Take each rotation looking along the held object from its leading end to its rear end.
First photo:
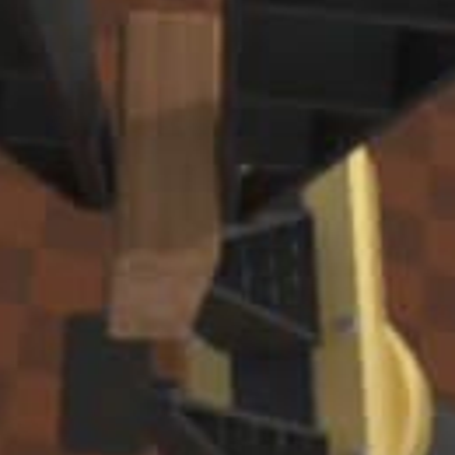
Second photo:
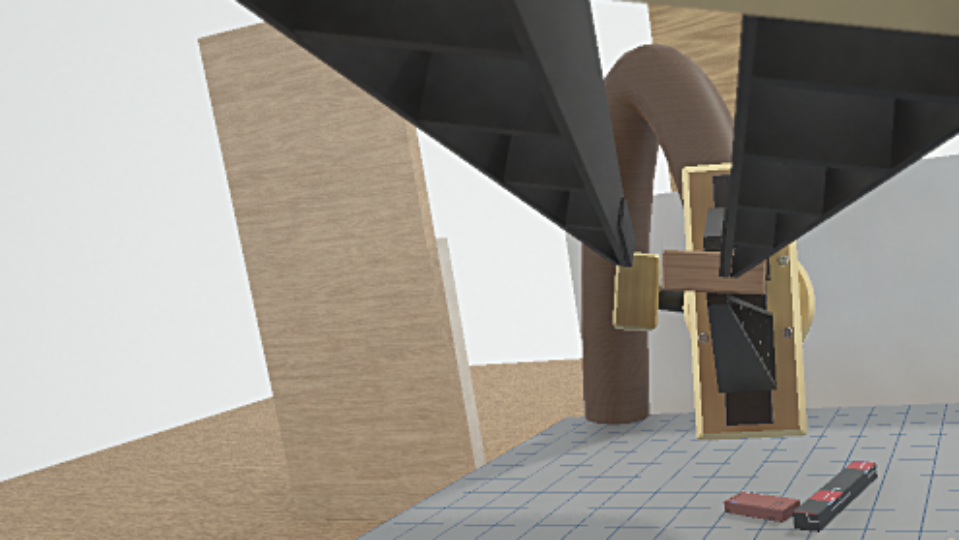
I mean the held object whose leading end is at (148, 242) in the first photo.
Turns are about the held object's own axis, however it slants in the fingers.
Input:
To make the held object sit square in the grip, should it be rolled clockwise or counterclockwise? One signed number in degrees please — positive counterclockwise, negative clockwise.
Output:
6.0
